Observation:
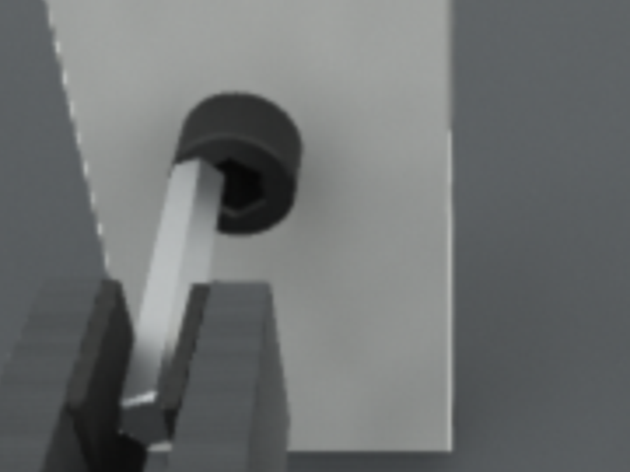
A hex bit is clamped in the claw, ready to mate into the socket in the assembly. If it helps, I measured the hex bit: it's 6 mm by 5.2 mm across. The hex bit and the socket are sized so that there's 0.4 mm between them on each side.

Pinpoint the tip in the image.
x=197, y=181
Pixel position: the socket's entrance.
x=232, y=188
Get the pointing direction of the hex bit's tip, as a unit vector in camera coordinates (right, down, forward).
[-0.06, -0.63, 0.77]
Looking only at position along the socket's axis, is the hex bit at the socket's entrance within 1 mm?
yes
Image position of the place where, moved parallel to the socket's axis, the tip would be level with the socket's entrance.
x=198, y=179
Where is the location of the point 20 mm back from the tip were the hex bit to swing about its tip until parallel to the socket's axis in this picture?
x=167, y=305
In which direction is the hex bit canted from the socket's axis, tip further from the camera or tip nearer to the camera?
further
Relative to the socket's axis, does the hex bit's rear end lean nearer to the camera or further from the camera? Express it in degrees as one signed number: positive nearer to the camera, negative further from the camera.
+5.2
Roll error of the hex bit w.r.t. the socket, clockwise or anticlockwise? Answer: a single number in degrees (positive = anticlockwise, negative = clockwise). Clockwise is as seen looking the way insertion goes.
-14.3
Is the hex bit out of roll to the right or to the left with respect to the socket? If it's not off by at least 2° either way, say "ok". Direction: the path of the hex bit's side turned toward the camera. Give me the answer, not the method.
right
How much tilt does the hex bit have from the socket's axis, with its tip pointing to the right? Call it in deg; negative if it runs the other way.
-1.4
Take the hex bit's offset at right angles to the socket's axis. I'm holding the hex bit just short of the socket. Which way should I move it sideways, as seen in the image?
Right.
